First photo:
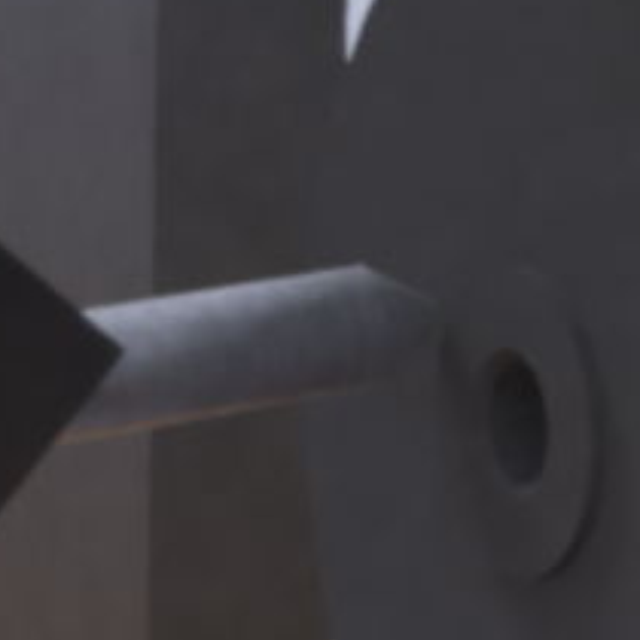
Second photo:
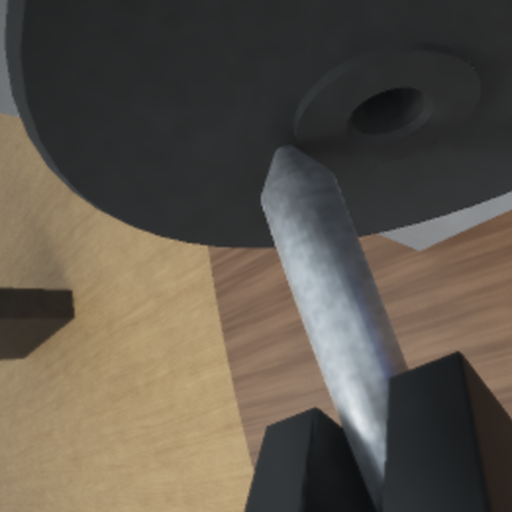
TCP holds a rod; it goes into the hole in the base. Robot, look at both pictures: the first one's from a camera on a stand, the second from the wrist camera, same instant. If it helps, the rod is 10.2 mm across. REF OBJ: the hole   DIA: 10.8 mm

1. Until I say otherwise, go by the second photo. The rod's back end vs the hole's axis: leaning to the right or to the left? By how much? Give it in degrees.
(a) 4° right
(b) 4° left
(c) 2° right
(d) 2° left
c
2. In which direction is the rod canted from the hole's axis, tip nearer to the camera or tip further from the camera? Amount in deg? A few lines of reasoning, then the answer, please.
Tip at (284, 150)
30 mm back along its center line: (360, 358)
If it were straight, that would be at (349, 359)
The difference has a component of 4.5 px further from the camera
At about 1.52 px/mm, that's 4.5 / 1.52 = 3.0 mm
Its back end leans asin(3.0 / 30) = 6° that way, so its tip points nearer to the camera
Answer: 6° nearer
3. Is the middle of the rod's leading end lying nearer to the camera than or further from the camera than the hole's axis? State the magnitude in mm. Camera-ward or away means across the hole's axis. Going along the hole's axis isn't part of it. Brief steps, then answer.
The second photo: tip at (284, 150), hole at (390, 116)
The first photo: tip at (432, 314), hole at (510, 423)
Let g be the gap along the axis, d the offset away from the second photo's camera, and s the offset to the right in the second photo
s ≈ -15.1 mm
In the second photo it looks -1.5 mm out along the axis: 0.84 g + 0.54 d + 0.07 s = -1.5
In the first photo it looks -9.9 mm across the axis (down is positive): 0.81 d + 0.59 s = -9.9
Solving: g = 0.3 mm, d = -1.2 mm
Answer: 1.2 mm nearer
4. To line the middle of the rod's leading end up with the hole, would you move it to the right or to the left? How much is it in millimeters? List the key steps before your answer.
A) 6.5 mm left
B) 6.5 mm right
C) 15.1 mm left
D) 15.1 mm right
Tip at (284, 150), hole at (390, 116)
Gap along the axis ≈ 0.3 mm
Pushed straight in, it lands at (284, 149)
Its miss has a component of 112.0 px to the left
Scale that way ≈ 7.43 px/mm
Offset = 112.0 / 7.43 = 15.1 mm
Answer: D
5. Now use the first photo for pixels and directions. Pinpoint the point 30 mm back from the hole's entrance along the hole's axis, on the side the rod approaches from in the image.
(174, 451)
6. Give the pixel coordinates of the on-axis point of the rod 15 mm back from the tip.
(272, 342)
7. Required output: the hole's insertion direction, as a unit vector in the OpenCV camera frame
[0.80, -0.07, 0.59]
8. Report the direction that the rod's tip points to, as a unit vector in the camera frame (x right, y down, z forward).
[0.81, -0.17, 0.56]
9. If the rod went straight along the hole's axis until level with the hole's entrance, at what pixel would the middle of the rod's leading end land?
(435, 314)
